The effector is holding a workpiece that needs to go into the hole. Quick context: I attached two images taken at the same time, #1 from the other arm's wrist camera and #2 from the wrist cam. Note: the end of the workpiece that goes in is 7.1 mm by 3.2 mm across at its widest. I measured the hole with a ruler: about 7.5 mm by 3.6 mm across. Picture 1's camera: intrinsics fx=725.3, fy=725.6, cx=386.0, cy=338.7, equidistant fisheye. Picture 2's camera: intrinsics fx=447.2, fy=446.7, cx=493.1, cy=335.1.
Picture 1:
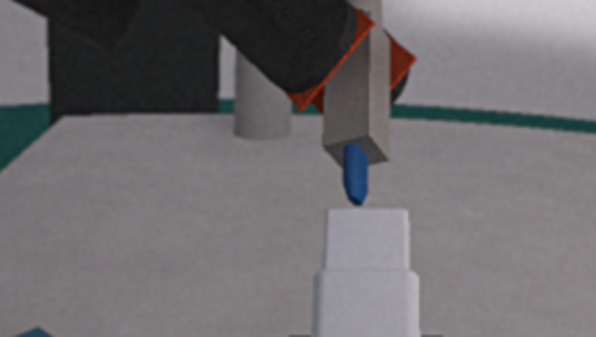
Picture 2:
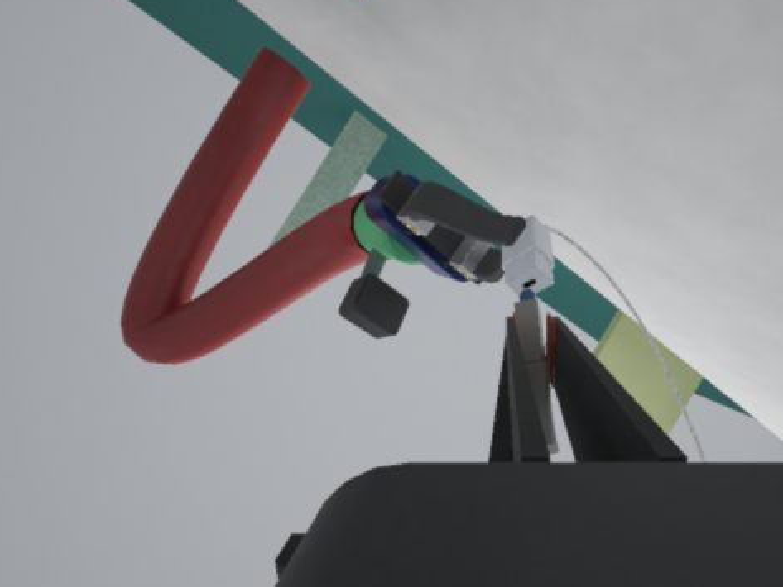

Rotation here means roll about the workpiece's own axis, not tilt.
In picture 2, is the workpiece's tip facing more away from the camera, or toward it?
Away

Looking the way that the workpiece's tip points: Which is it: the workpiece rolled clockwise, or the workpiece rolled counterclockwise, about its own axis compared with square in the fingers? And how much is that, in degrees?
Counterclockwise, 16°
